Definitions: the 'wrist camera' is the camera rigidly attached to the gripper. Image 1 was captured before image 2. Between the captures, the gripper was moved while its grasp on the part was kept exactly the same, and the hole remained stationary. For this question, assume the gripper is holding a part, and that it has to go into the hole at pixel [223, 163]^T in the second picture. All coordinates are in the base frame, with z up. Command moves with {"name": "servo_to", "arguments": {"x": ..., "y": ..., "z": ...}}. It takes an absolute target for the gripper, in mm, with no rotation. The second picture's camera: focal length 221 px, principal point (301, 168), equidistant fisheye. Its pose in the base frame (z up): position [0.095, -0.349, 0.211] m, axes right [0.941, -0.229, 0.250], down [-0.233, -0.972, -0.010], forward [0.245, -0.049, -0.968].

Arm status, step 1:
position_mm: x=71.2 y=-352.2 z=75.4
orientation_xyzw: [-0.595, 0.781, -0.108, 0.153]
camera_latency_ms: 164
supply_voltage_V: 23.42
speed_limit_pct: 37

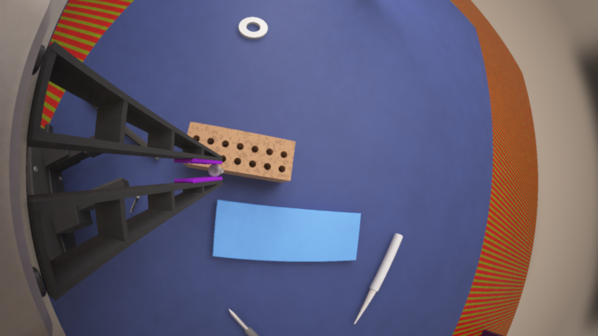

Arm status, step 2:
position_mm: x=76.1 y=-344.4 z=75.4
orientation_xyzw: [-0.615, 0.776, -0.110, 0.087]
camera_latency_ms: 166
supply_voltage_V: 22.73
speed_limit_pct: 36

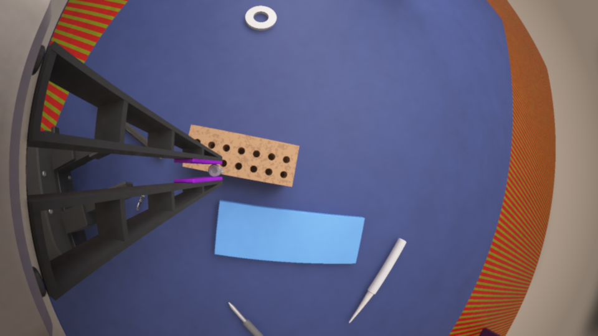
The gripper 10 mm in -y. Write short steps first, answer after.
Now at x=76.1 y=-344.4 z=75.4
Move by x=0.0 y=-10.0 z=0.0
x: 76.1 + 0.0 = 76.1
y: -344.4 - 10.0 = -354.4
z: 75.4 + 0.0 = 75.4
=> {"name": "servo_to", "arguments": {"x": 76.1, "y": -354.4, "z": 75.4}}
